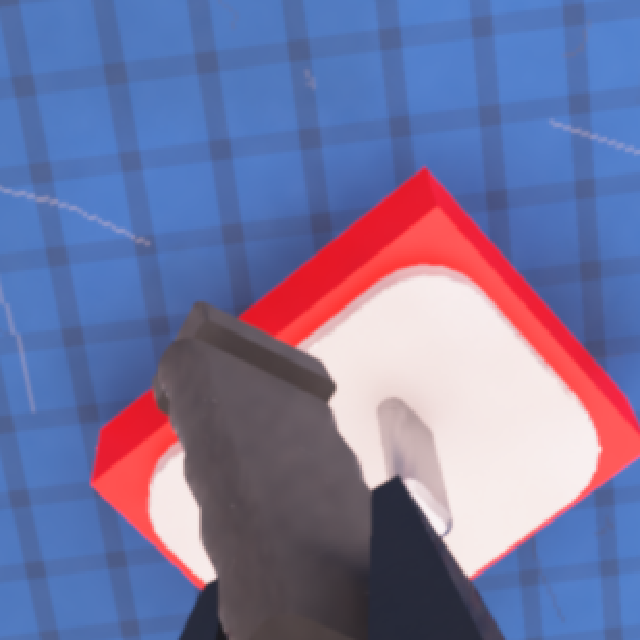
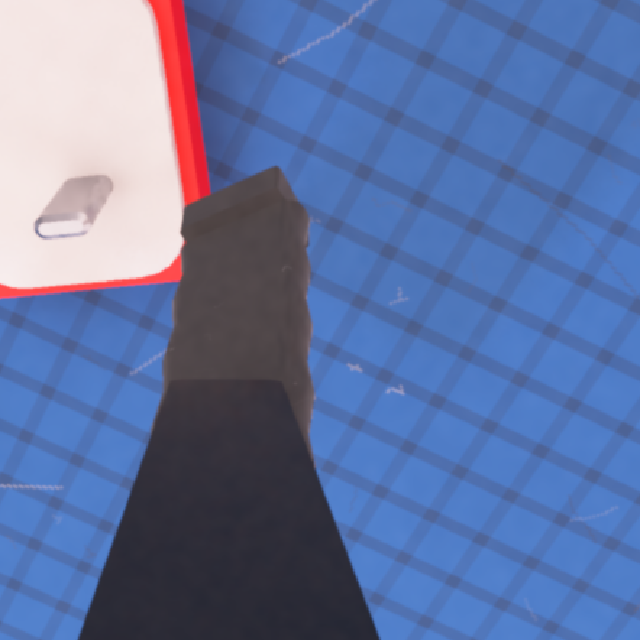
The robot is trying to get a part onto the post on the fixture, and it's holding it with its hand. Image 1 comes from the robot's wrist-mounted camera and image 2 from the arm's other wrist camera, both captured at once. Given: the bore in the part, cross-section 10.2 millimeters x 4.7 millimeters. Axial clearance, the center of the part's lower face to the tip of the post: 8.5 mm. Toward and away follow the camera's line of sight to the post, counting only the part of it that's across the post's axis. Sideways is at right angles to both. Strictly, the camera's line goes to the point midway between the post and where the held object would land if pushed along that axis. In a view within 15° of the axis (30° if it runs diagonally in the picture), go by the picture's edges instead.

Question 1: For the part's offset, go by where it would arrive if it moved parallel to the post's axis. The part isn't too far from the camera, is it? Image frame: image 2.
No, it isn't.
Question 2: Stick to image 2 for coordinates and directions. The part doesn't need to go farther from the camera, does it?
Yes, it does.
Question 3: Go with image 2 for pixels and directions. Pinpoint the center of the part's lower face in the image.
[246, 213]
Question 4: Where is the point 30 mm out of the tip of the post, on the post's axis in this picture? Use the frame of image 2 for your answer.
[17, 293]
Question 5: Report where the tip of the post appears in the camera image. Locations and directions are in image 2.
[60, 228]
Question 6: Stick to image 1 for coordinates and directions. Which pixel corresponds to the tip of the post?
[422, 513]
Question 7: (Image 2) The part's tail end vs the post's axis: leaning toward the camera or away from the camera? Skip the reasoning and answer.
away
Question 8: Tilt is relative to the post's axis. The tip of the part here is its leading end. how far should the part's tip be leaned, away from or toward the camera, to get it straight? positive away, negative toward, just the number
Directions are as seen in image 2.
+9°
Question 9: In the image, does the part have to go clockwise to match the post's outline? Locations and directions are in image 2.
Yes.
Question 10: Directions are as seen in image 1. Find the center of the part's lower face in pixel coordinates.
[238, 373]
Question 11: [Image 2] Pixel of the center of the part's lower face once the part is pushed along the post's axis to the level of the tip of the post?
[249, 198]
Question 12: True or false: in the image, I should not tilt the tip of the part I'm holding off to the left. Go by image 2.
True
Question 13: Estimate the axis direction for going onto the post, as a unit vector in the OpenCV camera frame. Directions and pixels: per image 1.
[-0.04, -0.38, 0.92]
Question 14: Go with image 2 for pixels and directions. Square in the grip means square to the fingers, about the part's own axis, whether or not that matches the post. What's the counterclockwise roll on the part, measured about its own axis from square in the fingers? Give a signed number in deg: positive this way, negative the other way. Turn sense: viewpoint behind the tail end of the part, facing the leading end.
27
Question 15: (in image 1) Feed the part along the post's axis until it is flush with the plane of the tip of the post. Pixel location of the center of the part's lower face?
[238, 343]
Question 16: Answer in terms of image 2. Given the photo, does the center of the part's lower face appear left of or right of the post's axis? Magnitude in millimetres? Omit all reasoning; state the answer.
right, 27 mm
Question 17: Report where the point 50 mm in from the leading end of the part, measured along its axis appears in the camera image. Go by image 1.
[312, 556]
